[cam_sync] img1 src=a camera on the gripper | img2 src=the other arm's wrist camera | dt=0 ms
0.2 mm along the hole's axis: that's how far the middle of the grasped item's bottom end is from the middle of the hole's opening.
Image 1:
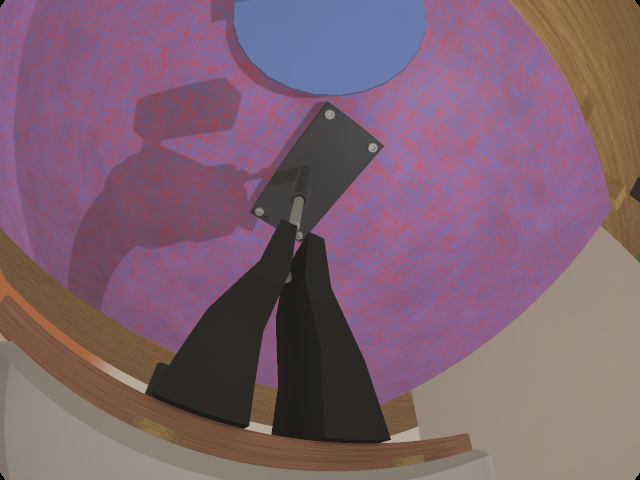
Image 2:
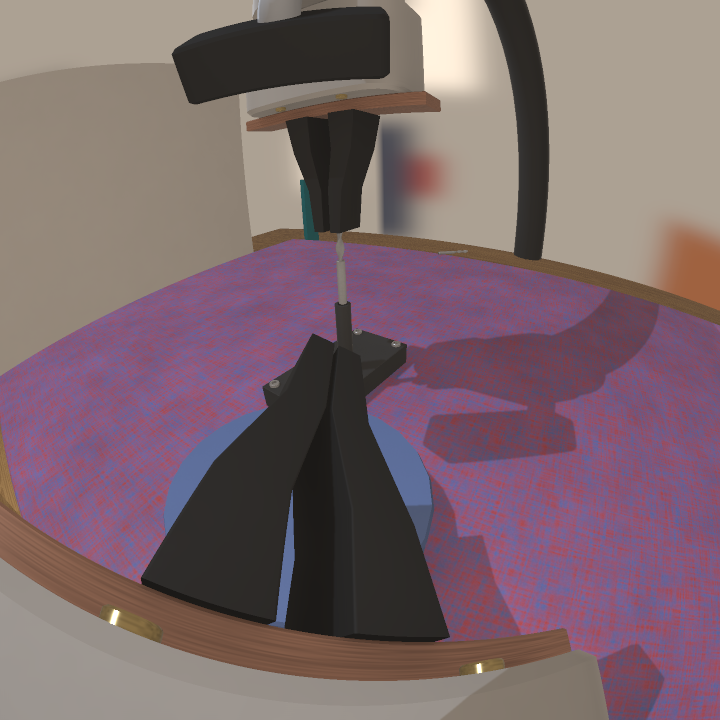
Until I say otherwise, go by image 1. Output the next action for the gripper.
It's lined up and straight, so guide it straight in.
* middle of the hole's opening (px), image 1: x=299, y=200
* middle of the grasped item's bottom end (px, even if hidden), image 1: x=299, y=200
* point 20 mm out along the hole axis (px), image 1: x=295, y=220
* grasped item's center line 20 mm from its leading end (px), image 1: x=295, y=220
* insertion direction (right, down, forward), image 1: [0.01, -0.56, 0.83]
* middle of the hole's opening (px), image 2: x=342, y=303
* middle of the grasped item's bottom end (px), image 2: x=343, y=303
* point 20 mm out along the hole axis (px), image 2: x=340, y=269
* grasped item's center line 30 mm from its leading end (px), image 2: x=340, y=251
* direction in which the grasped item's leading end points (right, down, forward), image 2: [0.03, 0.85, 0.53]
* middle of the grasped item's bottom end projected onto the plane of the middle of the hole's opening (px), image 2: x=343, y=303
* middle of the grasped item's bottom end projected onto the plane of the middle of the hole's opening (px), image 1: x=299, y=200
